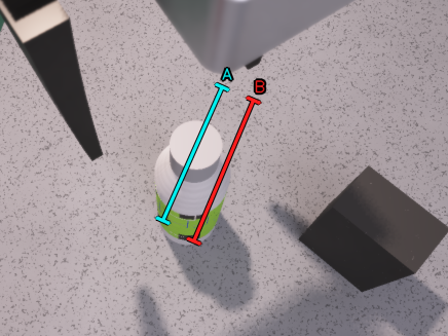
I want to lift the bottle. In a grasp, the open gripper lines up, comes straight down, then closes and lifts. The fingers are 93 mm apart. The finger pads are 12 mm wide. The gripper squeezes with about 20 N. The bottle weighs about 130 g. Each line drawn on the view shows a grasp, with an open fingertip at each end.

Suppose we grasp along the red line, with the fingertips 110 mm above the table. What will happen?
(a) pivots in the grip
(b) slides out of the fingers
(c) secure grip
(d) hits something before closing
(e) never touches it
b
